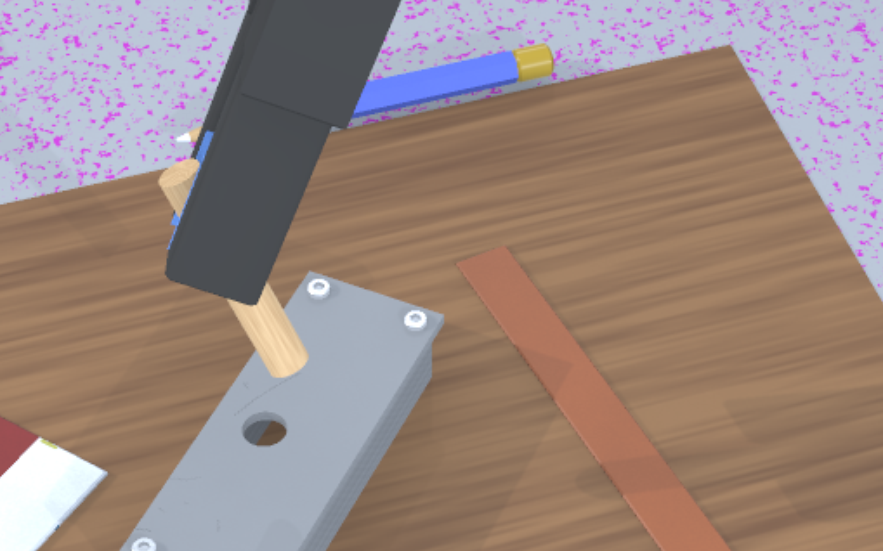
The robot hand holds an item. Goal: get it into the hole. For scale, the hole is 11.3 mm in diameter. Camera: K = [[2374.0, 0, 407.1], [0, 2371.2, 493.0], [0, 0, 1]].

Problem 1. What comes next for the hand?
Tilt the item's rear end 21.4 degrees to the right and 15.5 degrees nearer to the camera, pivoting on its tip. Move the item 7 mm to the left and 1 mm further from the camera. Then guide it straight in.
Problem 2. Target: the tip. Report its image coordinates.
(289, 363)
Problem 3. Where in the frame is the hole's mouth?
(264, 429)
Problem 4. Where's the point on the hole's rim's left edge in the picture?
(241, 431)
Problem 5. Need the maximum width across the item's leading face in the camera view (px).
43 px
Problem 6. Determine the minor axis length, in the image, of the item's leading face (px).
21 px
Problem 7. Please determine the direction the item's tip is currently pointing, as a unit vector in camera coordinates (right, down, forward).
[0.41, 0.72, 0.56]
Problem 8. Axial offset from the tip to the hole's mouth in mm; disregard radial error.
24 mm
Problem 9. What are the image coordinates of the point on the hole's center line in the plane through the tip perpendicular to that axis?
(257, 363)
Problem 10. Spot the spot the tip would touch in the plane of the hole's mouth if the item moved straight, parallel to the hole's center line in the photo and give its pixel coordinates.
(294, 429)
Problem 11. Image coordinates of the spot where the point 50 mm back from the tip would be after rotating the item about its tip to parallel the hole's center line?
(276, 214)
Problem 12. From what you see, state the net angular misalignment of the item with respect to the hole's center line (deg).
26.2 degrees
